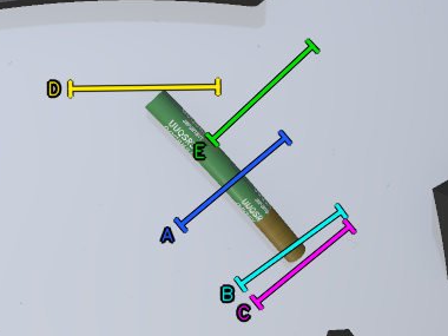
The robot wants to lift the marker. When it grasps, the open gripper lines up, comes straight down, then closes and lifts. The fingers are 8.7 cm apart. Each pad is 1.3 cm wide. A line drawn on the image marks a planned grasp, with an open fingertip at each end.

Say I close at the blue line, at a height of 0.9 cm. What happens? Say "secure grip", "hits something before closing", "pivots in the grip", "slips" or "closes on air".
secure grip
